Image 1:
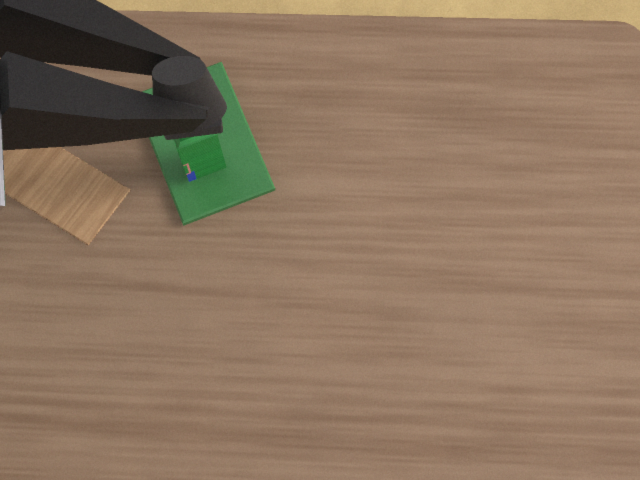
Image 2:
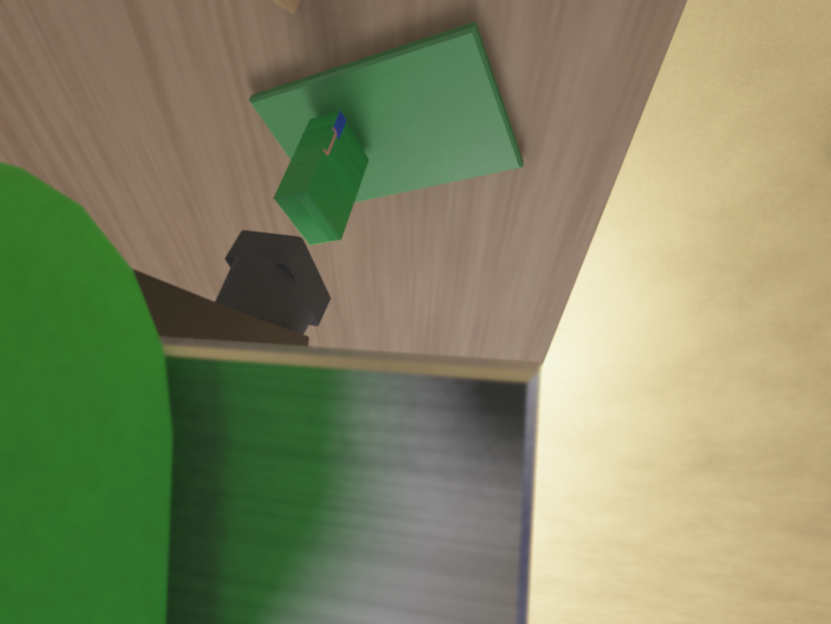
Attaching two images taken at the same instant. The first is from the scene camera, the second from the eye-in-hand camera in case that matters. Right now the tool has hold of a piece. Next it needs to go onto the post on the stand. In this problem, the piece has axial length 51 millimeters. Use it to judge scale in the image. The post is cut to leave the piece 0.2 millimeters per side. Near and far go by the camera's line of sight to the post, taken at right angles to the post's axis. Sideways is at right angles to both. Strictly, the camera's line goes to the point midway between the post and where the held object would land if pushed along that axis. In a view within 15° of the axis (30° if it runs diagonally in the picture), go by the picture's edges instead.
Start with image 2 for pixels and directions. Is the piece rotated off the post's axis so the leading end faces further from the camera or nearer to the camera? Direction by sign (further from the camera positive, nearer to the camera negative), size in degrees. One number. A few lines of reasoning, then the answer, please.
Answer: If it were straight, the piece would be seen about 54° from end-on
It's seen about 59° from end-on
Its tail end leans 59 - 54 = 5° further from the camera, so its leading end points nearer to the camera
Final answer: -5
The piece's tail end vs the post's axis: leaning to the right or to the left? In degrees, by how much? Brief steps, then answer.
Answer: Leading end at (288, 265)
10 mm back along its center line: (271, 297)
If it were straight, that would be at (275, 297)
The difference has a component of 3.5 px to the left
At about 4.34 px/mm, that's 3.5 / 4.34 = 0.8 mm
Its tail end leans asin(0.8 / 10) = 5° that way, so its leading end points to the right
Final answer: left, 5 deg
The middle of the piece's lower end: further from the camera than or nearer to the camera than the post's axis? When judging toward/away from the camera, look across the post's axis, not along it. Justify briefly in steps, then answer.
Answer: Image 2: leading end at (288, 265), post at (306, 224)
Image 1: leading end at (192, 118), post at (193, 129)
Let g be the gap along the axis, d the offset away from image 2's camera, and s the offset to the right in image 2
s ≈ -0.2 mm
In image 2 it looks 10.9 mm out along the axis: 0.77 g + 0.64 d = 10.9
In image 1 it looks 4.7 mm out along the axis: 0.47 g - 0.6 d + 0.65 s = 4.7
Solving: g = 12.6 mm, d = 1.8 mm
Final answer: further
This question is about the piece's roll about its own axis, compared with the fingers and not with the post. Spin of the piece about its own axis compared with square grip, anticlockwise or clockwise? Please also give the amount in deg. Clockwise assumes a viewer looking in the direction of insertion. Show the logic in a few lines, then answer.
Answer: Across its leading end, its midline runs from (259, 261) to (318, 269)
Square in the fingers, that would run from (259, 261) to (318, 269)
So it's rolled about 0°
Final answer: 0 deg
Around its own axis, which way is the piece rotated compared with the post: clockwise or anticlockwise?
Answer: clockwise
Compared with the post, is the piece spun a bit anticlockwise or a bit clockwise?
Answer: clockwise
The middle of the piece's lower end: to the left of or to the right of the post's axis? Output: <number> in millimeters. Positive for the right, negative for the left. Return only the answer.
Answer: -0.2
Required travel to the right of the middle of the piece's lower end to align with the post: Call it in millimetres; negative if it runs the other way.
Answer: 0.2
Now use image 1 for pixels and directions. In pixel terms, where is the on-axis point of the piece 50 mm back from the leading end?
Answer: (179, 71)
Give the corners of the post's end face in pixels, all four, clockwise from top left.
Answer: (175, 129), (205, 118), (210, 130), (180, 141)
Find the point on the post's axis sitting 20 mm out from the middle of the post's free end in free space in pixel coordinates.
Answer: (186, 108)
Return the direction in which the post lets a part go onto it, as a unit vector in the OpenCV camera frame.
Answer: [0.06, 0.38, 0.92]
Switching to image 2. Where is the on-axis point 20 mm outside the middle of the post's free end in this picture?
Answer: (281, 285)
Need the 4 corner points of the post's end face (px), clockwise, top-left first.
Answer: (281, 207), (301, 203), (329, 241), (309, 244)
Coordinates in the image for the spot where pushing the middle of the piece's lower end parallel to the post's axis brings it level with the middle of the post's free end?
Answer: (303, 228)
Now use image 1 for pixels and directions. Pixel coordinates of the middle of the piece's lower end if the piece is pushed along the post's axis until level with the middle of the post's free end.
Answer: (196, 131)
